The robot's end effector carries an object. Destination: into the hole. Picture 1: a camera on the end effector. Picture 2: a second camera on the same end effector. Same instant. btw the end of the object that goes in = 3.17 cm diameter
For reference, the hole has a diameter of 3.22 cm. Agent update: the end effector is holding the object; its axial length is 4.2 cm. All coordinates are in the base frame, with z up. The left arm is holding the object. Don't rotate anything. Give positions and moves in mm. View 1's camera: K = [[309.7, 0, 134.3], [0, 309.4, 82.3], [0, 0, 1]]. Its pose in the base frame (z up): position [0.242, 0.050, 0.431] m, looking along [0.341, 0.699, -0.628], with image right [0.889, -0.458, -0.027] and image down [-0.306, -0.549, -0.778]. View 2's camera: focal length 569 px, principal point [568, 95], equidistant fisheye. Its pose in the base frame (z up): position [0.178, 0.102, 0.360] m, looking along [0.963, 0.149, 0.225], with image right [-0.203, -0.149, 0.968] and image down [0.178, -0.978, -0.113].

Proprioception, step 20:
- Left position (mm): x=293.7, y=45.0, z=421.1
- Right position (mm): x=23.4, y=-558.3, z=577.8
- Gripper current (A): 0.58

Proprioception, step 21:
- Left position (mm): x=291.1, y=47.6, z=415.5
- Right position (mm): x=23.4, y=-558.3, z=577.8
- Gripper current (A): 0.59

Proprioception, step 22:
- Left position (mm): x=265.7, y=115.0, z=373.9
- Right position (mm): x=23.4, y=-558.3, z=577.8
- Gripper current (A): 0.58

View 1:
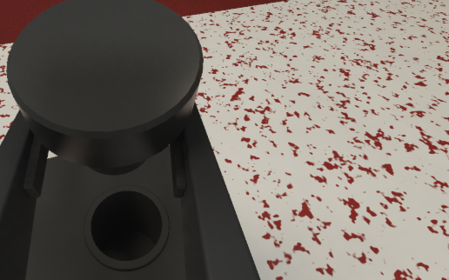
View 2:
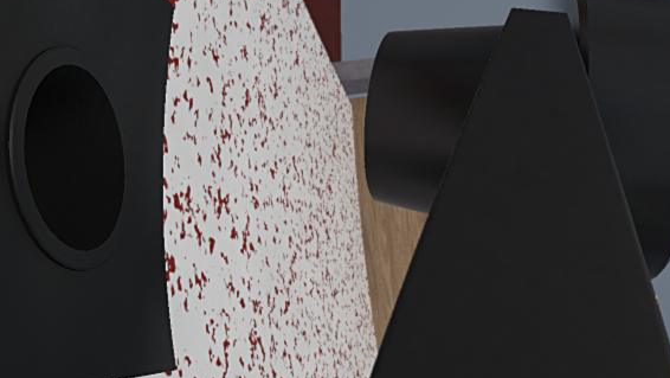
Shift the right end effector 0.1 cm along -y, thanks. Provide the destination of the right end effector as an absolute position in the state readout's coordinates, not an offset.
x=23.4, y=-559.3, z=577.8
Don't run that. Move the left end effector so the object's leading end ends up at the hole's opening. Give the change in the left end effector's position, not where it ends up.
x=1.1, y=-0.7, z=-57.6
